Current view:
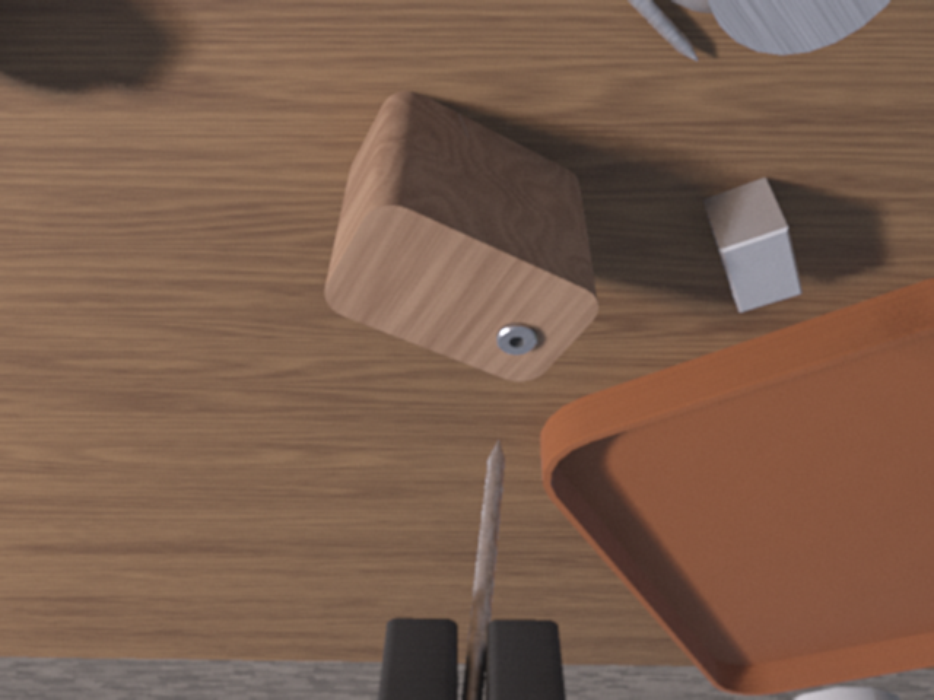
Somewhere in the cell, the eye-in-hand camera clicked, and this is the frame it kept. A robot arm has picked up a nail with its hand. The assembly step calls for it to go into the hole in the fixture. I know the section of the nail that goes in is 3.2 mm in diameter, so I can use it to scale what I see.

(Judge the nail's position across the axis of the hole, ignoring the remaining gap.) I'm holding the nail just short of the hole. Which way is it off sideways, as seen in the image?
Left.
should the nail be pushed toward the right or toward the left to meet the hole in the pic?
toward the right
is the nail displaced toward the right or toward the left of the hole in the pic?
toward the left
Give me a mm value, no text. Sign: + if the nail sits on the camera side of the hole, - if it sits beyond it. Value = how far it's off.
1
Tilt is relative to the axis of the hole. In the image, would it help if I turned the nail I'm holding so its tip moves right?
No
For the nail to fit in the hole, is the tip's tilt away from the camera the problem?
Yes
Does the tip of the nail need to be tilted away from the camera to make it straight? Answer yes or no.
no
